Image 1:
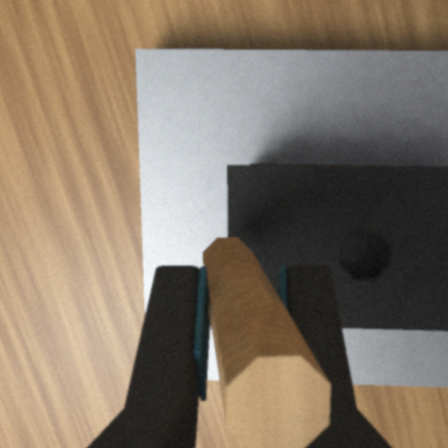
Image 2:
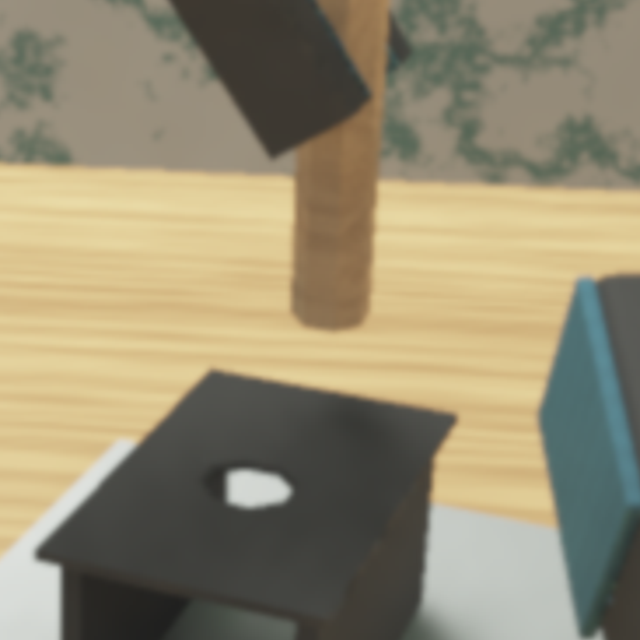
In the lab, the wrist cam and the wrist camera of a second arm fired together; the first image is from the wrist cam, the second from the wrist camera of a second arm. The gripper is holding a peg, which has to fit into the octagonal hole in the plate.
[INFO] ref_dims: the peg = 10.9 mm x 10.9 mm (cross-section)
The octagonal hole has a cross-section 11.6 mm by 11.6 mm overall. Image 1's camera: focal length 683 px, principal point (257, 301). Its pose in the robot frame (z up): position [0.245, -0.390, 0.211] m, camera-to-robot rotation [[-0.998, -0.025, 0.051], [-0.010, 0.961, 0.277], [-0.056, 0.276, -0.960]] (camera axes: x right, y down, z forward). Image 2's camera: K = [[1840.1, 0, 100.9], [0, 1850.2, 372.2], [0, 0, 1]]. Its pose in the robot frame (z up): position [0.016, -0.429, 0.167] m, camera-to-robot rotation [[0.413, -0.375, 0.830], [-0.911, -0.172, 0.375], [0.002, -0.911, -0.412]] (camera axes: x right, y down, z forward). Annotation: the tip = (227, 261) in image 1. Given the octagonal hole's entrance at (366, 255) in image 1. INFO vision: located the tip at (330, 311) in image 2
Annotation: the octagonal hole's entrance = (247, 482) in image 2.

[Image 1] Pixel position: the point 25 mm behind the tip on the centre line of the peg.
(235, 286)
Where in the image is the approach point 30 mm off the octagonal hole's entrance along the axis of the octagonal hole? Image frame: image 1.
(380, 287)
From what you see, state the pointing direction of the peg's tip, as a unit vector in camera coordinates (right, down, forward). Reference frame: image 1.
[-0.11, -0.24, 0.97]
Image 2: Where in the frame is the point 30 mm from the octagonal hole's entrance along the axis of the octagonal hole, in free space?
(256, 276)
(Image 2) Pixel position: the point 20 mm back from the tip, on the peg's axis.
(335, 191)
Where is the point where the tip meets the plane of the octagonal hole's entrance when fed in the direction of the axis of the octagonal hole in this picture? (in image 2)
(325, 392)
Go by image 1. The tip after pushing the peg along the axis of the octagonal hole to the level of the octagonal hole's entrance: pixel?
(232, 249)
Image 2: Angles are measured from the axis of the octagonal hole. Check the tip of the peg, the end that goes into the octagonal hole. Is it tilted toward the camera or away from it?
Away from it
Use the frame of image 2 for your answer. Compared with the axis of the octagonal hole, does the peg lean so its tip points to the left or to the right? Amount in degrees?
1 degree right
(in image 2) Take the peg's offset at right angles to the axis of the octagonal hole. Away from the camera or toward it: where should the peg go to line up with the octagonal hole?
Toward it
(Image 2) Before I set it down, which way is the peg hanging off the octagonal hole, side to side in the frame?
Right
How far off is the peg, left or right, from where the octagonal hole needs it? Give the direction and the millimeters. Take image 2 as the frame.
10 mm right
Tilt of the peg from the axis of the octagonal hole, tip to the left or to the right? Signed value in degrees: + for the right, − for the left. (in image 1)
-9
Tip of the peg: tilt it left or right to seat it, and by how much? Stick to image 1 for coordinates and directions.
Right by 9°
